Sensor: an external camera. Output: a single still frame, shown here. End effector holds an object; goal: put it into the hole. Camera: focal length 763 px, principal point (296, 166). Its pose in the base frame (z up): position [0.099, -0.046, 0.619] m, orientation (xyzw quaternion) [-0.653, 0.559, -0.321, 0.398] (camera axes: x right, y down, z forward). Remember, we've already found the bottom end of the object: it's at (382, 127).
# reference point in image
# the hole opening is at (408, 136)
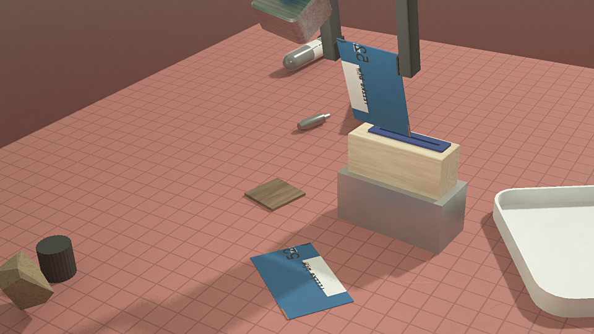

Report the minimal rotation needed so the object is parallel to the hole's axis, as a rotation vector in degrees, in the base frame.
[8, 20, 0]
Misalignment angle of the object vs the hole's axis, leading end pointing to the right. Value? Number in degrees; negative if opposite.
8.5
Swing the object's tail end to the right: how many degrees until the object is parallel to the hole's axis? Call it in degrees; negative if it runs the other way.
8.5
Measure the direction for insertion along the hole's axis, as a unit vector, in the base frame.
[0.00, 0.00, -1.00]
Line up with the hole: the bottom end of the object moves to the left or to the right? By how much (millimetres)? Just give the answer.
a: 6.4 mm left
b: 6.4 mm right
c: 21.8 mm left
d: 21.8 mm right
d
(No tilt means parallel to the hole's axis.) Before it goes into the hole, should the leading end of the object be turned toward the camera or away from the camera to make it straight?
toward
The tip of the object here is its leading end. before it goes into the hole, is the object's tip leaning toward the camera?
no
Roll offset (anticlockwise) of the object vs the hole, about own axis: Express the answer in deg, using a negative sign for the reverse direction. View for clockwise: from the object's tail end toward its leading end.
-0.9
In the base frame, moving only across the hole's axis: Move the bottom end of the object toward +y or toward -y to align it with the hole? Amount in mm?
-y, 21.7 mm
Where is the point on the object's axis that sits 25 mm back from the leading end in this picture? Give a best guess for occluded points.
(378, 105)
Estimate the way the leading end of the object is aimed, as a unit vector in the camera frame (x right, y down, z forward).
[0.21, 0.66, 0.72]
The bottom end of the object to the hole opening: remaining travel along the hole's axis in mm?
8.5 mm
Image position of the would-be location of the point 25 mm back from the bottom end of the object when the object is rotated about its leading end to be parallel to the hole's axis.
(383, 99)
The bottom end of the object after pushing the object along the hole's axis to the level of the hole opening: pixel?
(381, 136)
